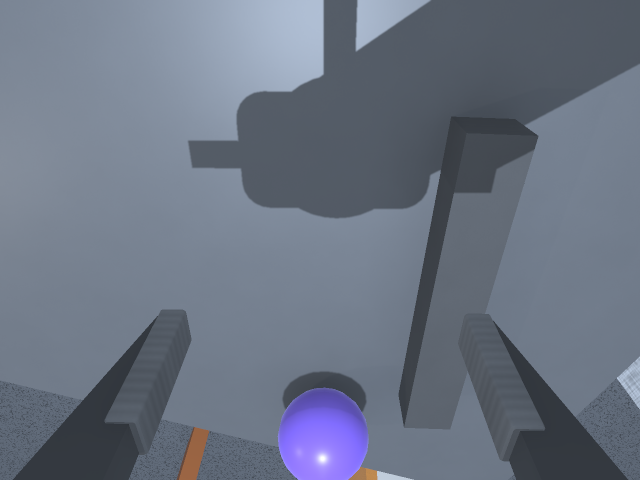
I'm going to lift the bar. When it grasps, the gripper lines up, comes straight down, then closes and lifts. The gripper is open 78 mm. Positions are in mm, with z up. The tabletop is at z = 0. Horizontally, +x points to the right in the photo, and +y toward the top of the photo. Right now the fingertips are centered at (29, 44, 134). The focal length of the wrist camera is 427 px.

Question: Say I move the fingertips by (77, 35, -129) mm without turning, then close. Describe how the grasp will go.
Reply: The fingers miss it, and close on air.

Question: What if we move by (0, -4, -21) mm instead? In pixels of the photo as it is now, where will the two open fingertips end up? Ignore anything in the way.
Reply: (209, 291) and (441, 294)

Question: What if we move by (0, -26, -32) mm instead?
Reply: (223, 318) and (426, 321)
